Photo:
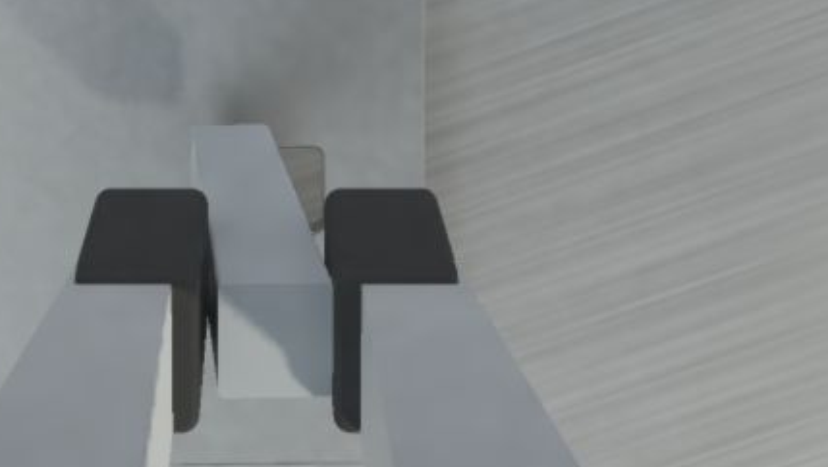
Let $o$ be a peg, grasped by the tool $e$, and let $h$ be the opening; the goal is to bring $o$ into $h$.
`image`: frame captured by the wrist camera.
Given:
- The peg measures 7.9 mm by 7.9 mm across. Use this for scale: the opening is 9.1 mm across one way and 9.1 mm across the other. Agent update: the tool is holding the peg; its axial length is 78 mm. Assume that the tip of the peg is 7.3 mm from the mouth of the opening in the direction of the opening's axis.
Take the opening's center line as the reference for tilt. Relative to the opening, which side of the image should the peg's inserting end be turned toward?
Right

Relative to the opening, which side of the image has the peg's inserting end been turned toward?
Left

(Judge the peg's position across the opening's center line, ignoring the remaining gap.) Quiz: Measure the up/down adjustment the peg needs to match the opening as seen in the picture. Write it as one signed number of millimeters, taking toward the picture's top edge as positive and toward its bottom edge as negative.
-4.4 mm

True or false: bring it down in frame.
True

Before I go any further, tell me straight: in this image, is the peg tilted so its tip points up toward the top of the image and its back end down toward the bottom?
No

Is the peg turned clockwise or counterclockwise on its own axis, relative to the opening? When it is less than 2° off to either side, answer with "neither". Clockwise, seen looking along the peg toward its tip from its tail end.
neither
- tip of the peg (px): (229, 163)
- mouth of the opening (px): (279, 191)
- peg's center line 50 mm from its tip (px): (255, 260)
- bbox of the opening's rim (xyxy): [236, 148, 323, 233]
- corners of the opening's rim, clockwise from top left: (236, 149), (322, 148), (323, 232), (237, 233)
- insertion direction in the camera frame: [0.00, -0.18, 0.98]
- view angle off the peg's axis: 9°
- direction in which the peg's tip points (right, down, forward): [-0.06, -0.15, 0.99]
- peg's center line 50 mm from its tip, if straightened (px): (219, 284)
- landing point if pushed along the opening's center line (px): (231, 150)
